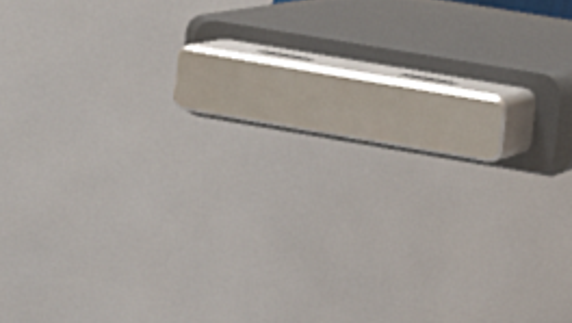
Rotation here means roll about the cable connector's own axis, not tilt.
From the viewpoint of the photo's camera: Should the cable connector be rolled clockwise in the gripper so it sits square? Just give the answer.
yes
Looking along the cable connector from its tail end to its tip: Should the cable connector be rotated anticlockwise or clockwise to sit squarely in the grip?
anticlockwise
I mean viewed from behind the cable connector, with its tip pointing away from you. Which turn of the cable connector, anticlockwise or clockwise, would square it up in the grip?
anticlockwise
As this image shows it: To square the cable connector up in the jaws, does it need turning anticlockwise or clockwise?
clockwise
